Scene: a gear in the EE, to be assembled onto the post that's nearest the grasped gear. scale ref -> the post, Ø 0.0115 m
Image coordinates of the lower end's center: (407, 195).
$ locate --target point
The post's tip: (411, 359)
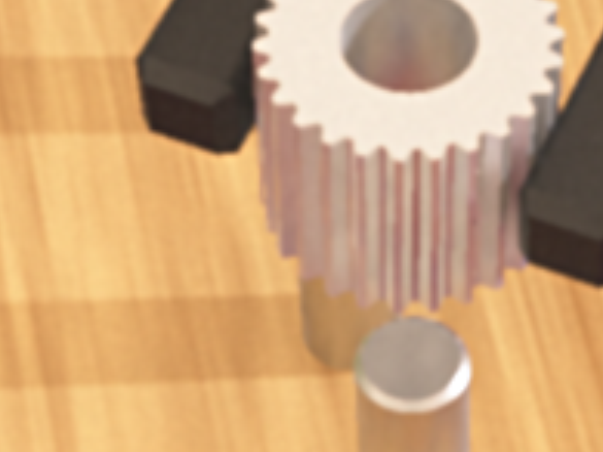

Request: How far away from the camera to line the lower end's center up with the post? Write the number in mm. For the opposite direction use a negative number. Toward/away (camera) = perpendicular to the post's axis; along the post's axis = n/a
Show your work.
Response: Lower end at (407, 195), post at (411, 359)
Gap along the axis ≈ 27.5 mm
Pushed straight on, it lands at (410, 361)
Its miss has a component of 2.2 px towards the camera
Scale that way ≈ 8.35 px/mm
Offset = 2.2 / 8.35 = 0.3 mm
Answer: +0.3

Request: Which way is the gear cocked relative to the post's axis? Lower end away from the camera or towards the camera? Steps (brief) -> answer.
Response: If it were straight, the gear would be seen about 37° from end-on
It's seen about 38° from end-on
Its top leans 38 - 37 = 1° away from the camera, so its lower end points towards the camera
Answer: Towards

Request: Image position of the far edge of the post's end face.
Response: (411, 318)

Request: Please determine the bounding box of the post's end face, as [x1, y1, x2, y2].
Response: [362, 318, 461, 400]

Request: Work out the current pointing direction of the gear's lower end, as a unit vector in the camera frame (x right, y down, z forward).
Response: [0.01, 0.59, 0.81]

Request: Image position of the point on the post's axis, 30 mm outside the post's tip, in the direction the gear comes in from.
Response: (408, 177)

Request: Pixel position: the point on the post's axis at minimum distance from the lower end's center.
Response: (408, 193)

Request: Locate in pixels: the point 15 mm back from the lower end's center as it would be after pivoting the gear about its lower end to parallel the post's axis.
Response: (405, 95)
